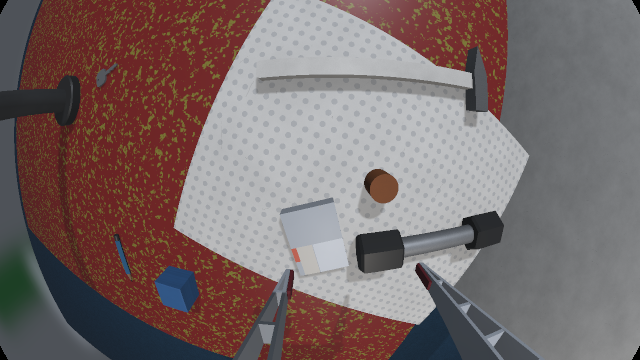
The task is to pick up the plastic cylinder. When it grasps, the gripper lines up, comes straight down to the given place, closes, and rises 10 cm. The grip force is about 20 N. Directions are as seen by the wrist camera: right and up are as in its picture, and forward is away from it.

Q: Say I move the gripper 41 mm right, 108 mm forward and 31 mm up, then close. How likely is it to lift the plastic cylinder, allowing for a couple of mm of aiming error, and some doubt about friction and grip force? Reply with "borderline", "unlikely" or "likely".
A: unlikely
